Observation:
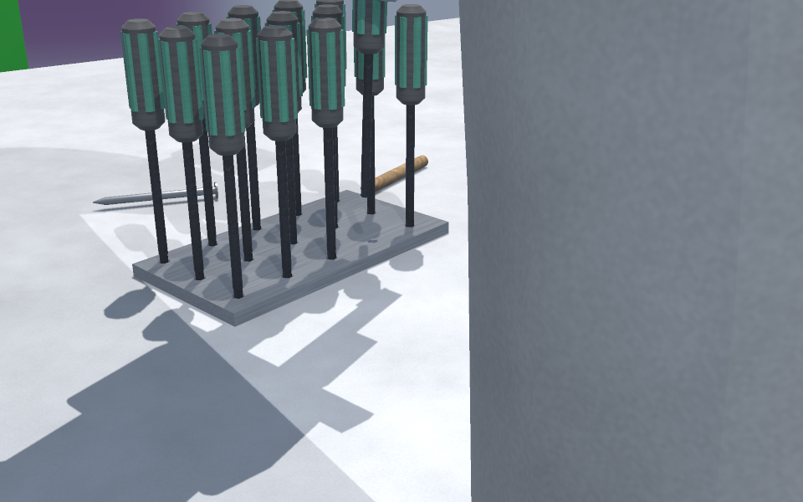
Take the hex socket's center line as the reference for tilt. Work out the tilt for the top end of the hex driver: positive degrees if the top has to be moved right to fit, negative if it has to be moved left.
-2.1°
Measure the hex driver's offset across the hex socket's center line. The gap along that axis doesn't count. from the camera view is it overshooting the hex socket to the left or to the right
to the left
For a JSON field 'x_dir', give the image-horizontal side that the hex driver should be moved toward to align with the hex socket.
right
